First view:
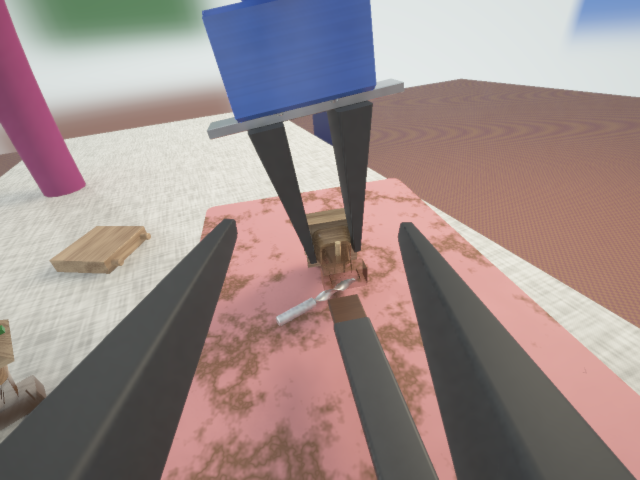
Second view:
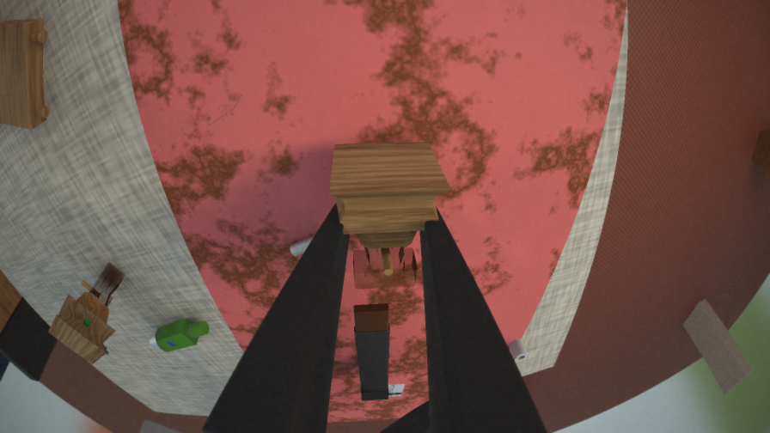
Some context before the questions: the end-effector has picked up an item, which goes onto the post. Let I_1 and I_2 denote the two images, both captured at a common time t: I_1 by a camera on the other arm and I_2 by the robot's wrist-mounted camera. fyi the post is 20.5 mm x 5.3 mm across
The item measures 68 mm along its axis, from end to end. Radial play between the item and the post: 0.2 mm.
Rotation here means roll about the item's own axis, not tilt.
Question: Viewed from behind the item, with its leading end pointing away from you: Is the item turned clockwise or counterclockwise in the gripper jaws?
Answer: counterclockwise
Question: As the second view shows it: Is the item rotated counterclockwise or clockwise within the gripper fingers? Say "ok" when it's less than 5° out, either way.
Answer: counterclockwise
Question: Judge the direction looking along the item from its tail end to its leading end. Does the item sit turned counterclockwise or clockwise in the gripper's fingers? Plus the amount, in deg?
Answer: counterclockwise, 6°
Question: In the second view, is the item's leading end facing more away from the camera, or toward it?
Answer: away
